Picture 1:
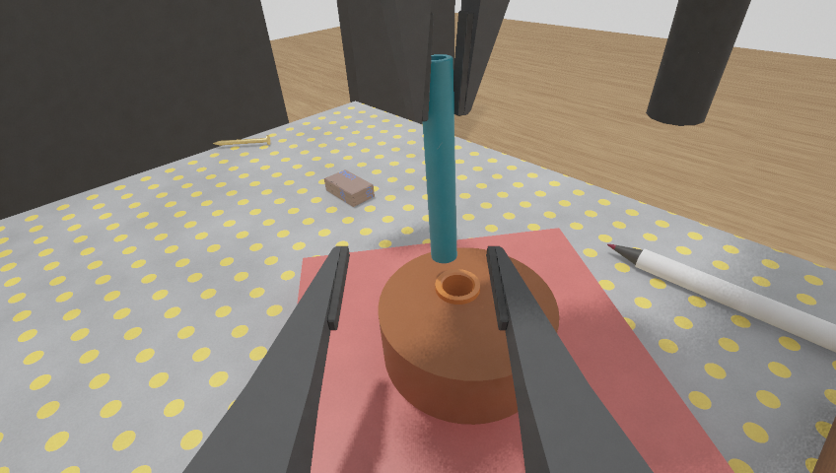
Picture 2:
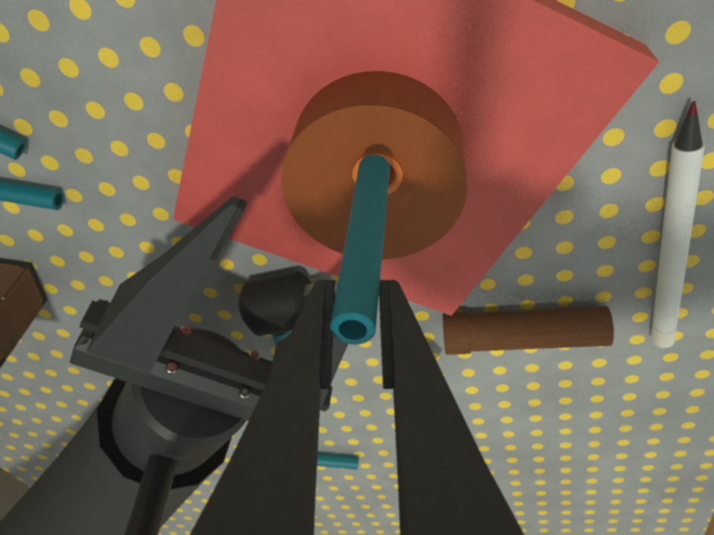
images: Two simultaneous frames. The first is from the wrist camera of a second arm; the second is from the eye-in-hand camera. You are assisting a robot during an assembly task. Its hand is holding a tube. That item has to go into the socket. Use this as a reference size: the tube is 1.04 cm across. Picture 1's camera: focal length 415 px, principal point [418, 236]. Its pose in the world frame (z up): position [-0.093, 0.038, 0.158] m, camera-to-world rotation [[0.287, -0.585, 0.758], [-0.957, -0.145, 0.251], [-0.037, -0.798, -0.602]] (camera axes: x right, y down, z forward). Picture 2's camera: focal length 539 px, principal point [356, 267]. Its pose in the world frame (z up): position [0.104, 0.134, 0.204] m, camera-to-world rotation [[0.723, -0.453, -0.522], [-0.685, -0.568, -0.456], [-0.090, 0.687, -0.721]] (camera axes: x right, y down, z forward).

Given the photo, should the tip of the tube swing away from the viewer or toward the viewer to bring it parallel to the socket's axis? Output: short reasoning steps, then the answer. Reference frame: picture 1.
If it were straight, the tube would be seen about 50° from end-on
It's seen about 54° from end-on
Its back end leans 54 - 50 = 4° away from the viewer, so its tip points toward the viewer
=> Away
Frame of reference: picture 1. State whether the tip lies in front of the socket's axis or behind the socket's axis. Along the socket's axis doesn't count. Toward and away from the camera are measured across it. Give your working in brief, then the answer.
Picture 1: tip at [444, 255], socket at [457, 283]
Picture 2: tip at [374, 168], socket at [377, 175]
Let g be the gap along the axis, d the offset away from picture 1's camera, and s the offset to the right in picture 1
s ≈ -5.5 mm
In picture 1 it looks 11.0 mm out along the axis: 0.72 g + 0.69 d + 0.02 s = 11.0
In picture 2 it looks -2.2 mm out along the axis: 0.56 g - 0.72 d + 0.42 s = -2.2
Solving: g = 8.9 mm, d = 6.8 mm
=> Behind
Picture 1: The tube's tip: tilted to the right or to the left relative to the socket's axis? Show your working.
Tip at [444, 255]
50 mm back along its center line: [438, 133]
If it were straight, that would be at [444, 136]
The difference has a component of 5.7 px to the left
At about 3.06 px/mm, that's 5.7 / 3.06 = 1.9 mm
Its back end leans asin(1.9 / 50) = 2° that way, so its tip points to the right
=> Right
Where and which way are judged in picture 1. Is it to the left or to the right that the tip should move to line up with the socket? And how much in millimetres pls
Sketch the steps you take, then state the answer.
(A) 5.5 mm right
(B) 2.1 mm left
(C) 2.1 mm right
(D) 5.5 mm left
Tip at [444, 255], socket at [457, 283]
Gap along the axis ≈ 8.9 mm
Pushed straight in, it lands at [444, 272]
Its miss has a component of 13.7 px to the left
Scale that way ≈ 2.49 px/mm
Offset = 13.7 / 2.49 = 5.5 mm
=> A
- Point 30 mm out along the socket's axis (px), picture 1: [459, 221]
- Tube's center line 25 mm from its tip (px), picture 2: [368, 210]
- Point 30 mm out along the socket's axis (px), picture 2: [371, 229]
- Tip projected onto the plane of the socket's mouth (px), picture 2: [375, 154]
